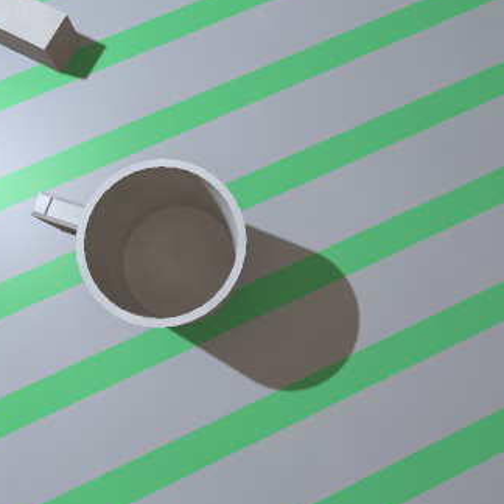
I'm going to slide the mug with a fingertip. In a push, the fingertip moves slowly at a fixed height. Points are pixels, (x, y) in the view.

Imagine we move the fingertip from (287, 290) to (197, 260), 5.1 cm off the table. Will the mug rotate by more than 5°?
No.
